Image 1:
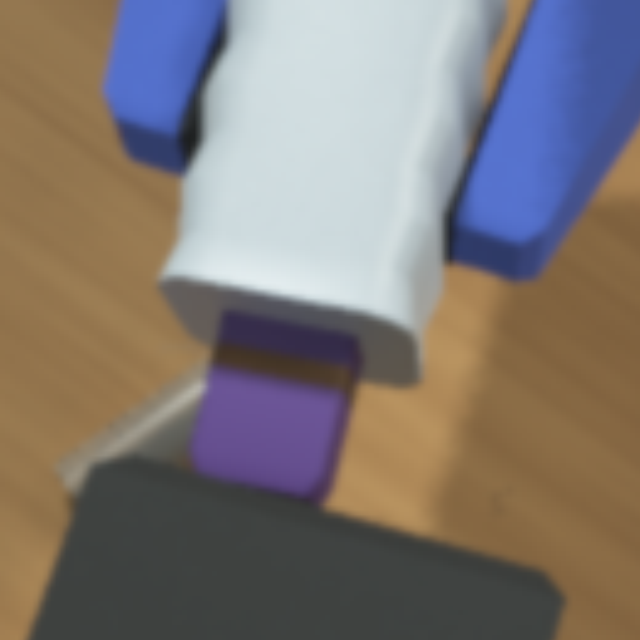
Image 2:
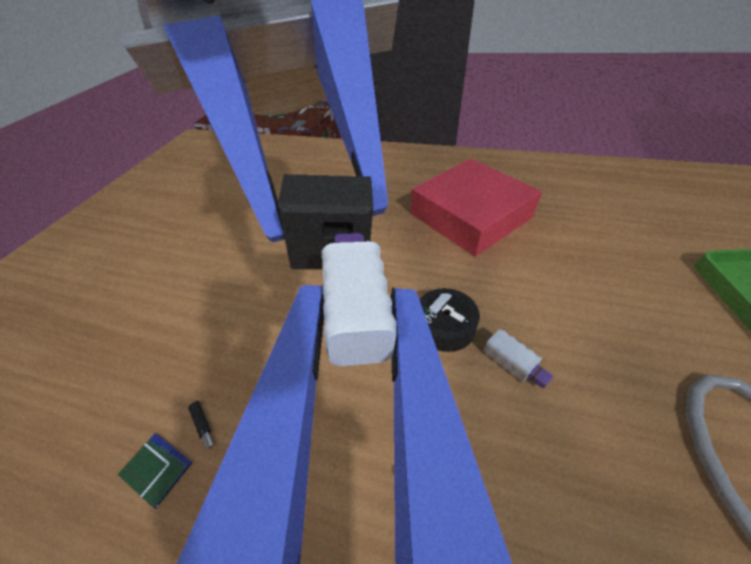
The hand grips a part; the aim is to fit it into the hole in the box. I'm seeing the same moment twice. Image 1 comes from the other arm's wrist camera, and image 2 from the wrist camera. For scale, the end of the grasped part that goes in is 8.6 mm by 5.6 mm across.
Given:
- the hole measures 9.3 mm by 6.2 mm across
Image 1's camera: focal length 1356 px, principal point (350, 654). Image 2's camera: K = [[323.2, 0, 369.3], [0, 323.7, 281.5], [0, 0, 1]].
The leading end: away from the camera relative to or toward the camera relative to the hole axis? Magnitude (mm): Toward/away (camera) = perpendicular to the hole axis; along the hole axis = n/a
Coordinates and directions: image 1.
Away, 3 mm

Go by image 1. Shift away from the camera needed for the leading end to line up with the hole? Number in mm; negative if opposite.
-3

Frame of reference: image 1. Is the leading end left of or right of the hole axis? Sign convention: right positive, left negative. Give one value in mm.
-3

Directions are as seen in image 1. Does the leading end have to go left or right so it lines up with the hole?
Right

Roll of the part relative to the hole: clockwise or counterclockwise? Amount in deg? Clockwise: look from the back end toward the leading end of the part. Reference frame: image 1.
Counterclockwise, 1°

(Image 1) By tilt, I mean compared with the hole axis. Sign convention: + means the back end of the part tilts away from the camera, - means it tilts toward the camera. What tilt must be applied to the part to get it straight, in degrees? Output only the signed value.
+4

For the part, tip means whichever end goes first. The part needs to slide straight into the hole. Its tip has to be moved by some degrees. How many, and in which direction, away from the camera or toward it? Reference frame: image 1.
4 degrees, toward the camera.

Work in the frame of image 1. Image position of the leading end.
(257, 493)

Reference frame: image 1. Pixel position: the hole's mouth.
(294, 528)

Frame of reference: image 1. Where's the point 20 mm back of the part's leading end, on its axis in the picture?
(330, 189)

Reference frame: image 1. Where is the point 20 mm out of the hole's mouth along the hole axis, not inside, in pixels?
(392, 233)

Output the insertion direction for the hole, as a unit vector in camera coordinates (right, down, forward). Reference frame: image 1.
[-0.30, 0.94, -0.15]

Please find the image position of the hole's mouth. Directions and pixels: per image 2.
(337, 230)

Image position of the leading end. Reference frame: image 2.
(348, 239)

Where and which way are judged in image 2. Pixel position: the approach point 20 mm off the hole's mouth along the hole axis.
(336, 282)

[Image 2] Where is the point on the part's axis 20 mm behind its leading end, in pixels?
(354, 288)

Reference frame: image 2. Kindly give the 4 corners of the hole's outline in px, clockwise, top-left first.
(322, 222), (353, 223), (353, 238), (323, 237)

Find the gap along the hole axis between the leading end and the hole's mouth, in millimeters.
2 mm

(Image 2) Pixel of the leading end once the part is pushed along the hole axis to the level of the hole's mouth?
(348, 235)

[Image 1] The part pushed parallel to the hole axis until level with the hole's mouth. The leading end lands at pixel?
(247, 522)
